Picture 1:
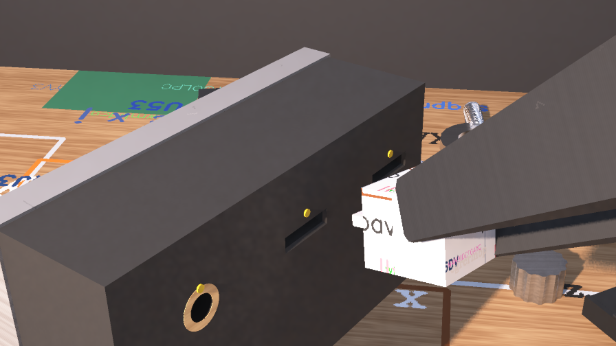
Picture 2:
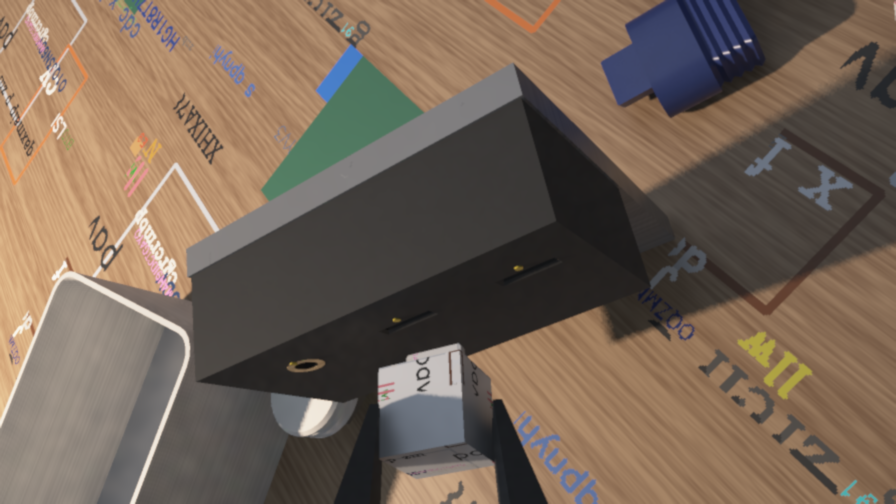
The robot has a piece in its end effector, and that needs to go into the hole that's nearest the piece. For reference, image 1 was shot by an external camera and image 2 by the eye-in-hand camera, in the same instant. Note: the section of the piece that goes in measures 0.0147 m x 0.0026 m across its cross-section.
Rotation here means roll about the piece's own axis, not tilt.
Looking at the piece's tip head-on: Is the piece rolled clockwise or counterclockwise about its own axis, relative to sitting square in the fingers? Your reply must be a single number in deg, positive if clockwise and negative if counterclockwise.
+25.0
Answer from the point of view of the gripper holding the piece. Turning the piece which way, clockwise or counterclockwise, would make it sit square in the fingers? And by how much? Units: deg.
Clockwise, 25.0°
